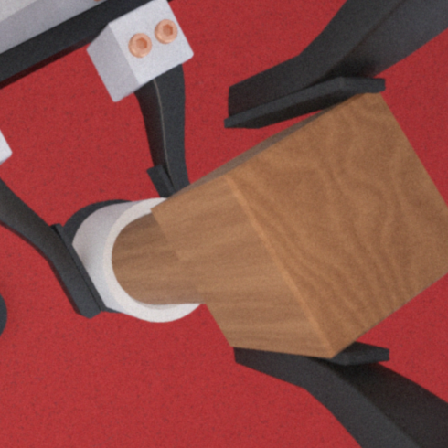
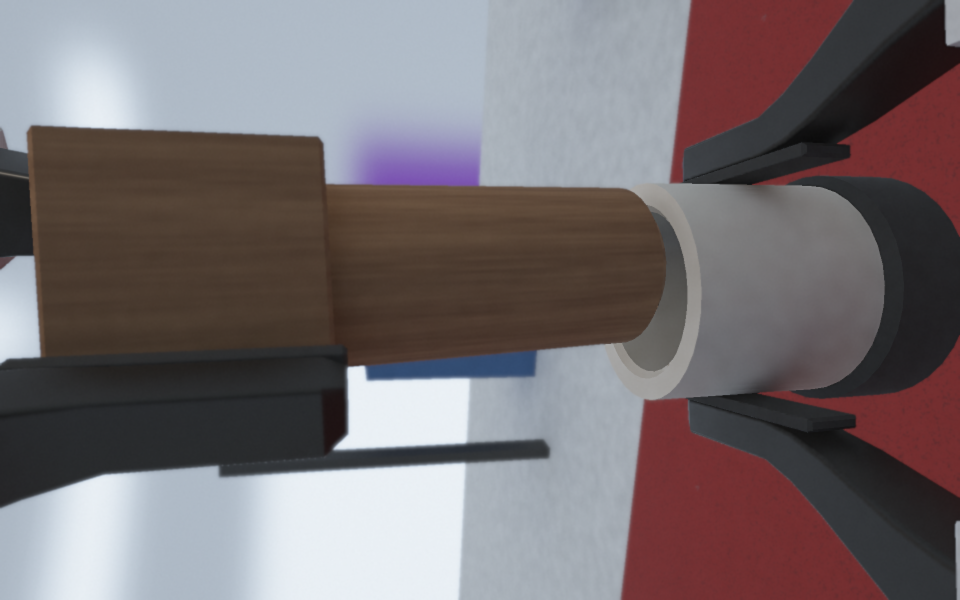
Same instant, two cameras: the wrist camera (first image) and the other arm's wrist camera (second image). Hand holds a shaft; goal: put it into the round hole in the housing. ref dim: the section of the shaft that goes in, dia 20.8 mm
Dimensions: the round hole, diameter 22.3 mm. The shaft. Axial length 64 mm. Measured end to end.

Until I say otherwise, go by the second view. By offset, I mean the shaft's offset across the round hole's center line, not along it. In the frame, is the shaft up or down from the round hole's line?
It's up from the line in the frame.
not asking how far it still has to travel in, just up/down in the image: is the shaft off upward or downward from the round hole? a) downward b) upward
b
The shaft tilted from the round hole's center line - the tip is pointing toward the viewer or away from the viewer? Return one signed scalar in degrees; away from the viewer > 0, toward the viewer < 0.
8
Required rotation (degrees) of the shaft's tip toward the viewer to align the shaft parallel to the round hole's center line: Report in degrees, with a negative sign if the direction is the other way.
8
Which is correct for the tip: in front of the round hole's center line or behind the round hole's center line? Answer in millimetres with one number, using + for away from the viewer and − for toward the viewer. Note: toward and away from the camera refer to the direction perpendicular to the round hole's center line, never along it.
-2.1
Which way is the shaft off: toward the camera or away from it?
Toward the camera, 2.1 mm.
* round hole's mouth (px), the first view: (161, 260)
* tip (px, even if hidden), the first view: (151, 260)
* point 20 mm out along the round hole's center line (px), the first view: (205, 264)
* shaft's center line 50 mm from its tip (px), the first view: (285, 230)
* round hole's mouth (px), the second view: (639, 291)
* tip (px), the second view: (625, 265)
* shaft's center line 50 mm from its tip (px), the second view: (228, 281)
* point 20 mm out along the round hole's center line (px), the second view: (502, 295)
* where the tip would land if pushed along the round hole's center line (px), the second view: (646, 265)
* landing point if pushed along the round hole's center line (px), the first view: (145, 260)
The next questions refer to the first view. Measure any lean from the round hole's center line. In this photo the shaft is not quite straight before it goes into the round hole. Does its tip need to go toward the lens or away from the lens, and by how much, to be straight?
Toward the lens, 3°
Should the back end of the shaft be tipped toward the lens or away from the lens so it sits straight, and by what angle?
Away from the lens, 3°
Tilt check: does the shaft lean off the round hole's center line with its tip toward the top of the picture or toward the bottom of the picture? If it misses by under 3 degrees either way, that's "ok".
down
